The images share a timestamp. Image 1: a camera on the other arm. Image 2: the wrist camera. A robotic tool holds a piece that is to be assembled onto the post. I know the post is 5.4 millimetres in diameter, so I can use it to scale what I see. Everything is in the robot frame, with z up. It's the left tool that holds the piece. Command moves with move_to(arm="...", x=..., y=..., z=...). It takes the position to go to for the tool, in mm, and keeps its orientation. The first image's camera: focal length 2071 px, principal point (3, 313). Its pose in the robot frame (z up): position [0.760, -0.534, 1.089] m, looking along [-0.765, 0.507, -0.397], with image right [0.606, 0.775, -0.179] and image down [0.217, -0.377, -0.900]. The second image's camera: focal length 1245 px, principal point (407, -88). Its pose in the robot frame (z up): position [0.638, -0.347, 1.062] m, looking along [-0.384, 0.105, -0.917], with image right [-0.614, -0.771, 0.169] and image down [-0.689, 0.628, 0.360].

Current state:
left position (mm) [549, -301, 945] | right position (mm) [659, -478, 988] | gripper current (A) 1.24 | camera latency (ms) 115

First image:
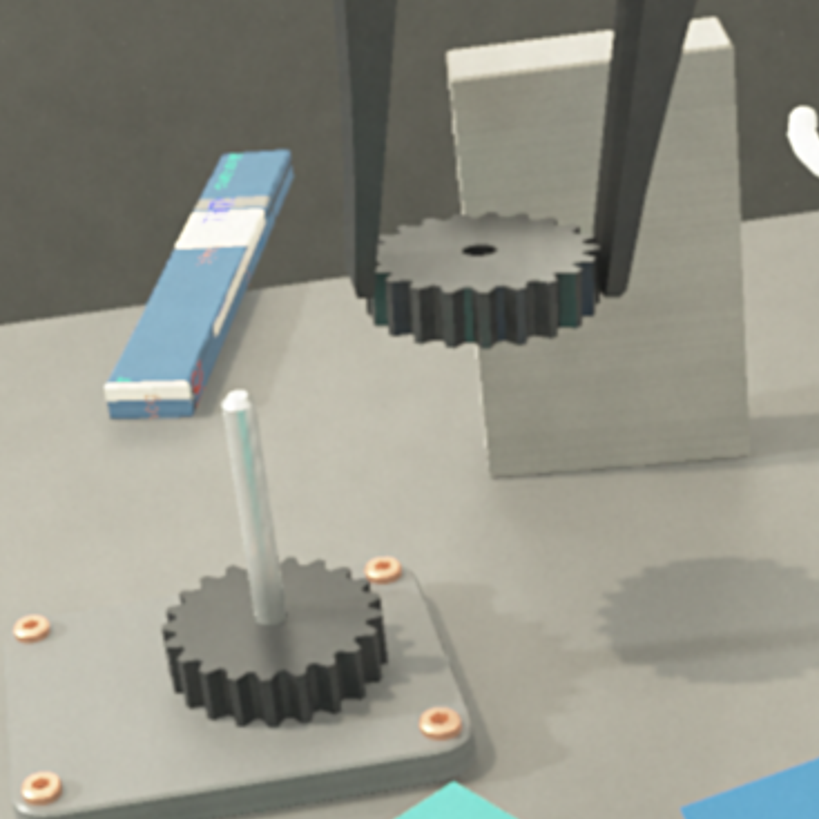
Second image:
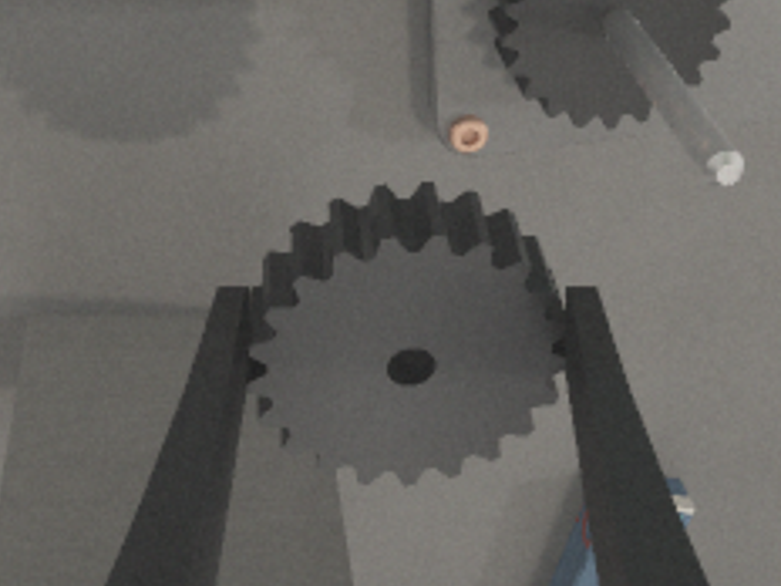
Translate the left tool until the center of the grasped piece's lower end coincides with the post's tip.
move_to(arm="left", x=533, y=-341, z=942)
